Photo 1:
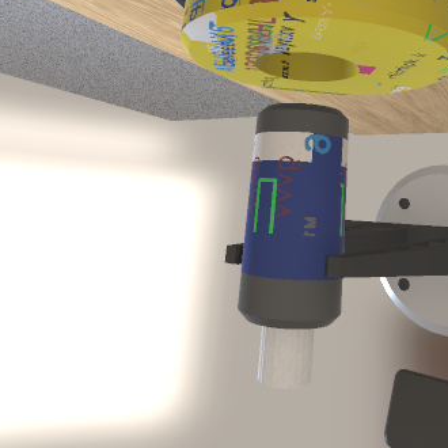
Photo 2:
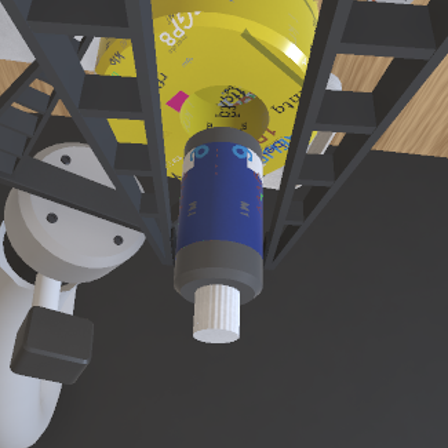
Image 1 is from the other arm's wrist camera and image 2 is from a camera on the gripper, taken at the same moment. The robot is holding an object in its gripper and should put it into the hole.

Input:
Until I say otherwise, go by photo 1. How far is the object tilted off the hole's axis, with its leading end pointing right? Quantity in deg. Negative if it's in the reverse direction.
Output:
0
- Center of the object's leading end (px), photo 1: (303, 111)
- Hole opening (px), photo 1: (306, 68)
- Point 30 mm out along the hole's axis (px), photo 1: (298, 182)
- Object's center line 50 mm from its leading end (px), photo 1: (288, 325)
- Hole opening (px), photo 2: (224, 119)
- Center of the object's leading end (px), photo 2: (223, 148)
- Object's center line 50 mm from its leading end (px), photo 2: (217, 297)
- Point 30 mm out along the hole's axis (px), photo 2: (221, 198)
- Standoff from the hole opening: 11.8 mm
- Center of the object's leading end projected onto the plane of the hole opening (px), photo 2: (224, 119)
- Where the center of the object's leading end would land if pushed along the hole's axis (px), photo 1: (306, 68)
